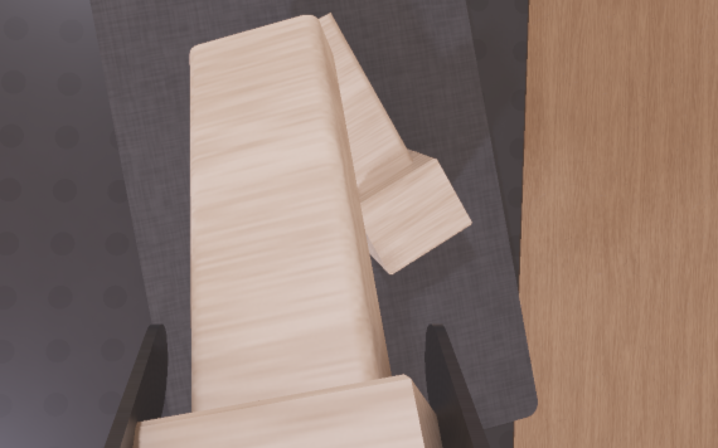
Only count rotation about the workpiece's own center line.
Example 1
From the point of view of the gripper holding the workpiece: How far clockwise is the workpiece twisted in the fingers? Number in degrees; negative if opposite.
-17
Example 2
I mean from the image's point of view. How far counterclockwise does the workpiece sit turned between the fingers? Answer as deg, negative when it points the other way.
+17
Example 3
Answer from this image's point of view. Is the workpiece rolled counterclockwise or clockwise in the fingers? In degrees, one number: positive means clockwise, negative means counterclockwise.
-17
